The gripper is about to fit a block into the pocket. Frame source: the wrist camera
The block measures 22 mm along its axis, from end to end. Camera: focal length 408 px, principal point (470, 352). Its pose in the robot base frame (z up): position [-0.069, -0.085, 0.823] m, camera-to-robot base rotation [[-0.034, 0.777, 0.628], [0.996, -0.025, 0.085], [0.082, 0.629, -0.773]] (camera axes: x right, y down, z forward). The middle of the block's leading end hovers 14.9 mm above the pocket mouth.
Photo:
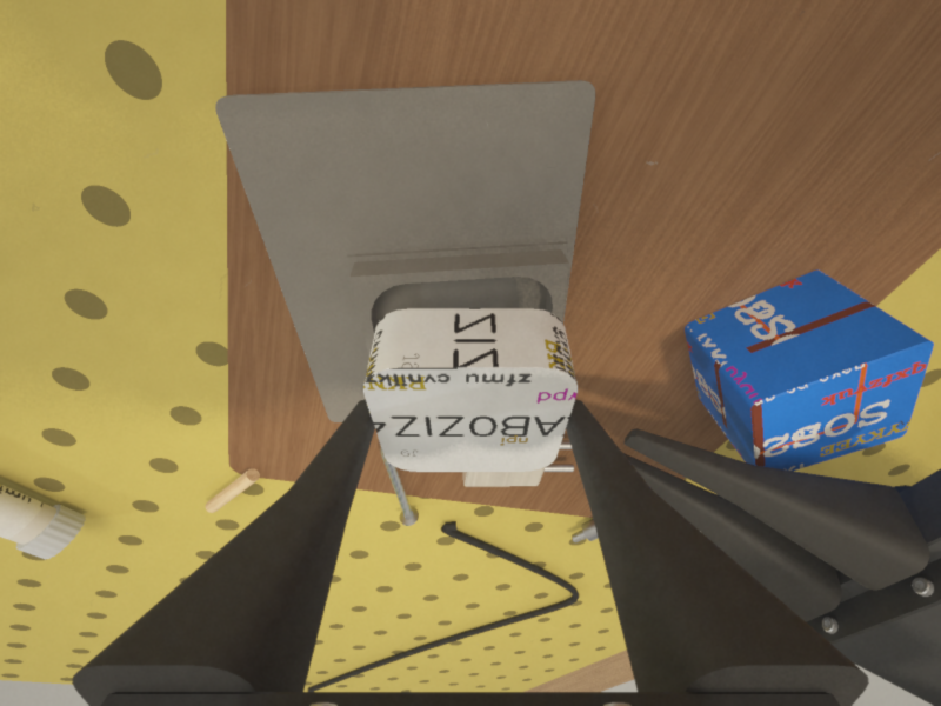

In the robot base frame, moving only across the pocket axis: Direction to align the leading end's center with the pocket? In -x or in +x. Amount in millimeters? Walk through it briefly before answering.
Move right ≈ -1.2 mm, along [-0.12, 0.99, 0.00]
Move away from the camera ≈ 4.3 mm, along [0.99, 0.12, 0.00]
x: -1.2 × -0.12 + 4.3 × 0.99 = 4.4 mm
So: 4.4 mm +x
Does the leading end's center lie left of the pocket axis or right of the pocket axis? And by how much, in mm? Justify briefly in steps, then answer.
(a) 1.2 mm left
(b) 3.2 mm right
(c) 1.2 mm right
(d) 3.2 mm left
Leading end at (470, 372), pocket at (464, 354)
Gap along the axis ≈ 14.9 mm
Pushed straight in, it lands at (467, 345)
Its miss has a component of 3.3 px right
Scale that way ≈ 2.7 px/mm
Offset = 3.3 / 2.7 = 1.2 mm
So: c
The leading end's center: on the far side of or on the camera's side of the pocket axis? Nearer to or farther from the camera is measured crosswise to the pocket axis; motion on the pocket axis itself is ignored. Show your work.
Leading end at (470, 372), pocket at (464, 354)
Gap along the axis ≈ 14.9 mm
Pushed straight in, it lands at (467, 345)
Its miss has a component of 9.1 px towards the camera
Scale that way ≈ 2.1 px/mm
Offset = 9.1 / 2.1 = 4.3 mm
So: camera's side
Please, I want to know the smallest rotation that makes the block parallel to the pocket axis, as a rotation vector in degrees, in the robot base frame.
[-4, -9, 0]
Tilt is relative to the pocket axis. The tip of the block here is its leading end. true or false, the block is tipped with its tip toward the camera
true
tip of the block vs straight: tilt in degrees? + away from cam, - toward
-9°
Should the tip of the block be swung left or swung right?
It should be swung left.
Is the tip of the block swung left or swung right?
It's swung right.
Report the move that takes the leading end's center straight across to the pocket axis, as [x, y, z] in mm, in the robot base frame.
[4.4, -0.7, 0.0]
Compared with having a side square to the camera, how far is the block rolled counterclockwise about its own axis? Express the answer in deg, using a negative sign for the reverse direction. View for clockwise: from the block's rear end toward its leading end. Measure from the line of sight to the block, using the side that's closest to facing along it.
0
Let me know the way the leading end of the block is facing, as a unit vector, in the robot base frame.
[-0.16, 0.08, -0.98]
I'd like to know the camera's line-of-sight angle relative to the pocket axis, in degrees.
40
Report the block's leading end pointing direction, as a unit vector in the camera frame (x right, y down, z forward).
[0.00, -0.74, 0.67]
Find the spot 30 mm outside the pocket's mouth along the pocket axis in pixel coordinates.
(471, 414)
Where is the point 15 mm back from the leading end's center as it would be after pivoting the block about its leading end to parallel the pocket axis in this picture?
(474, 404)
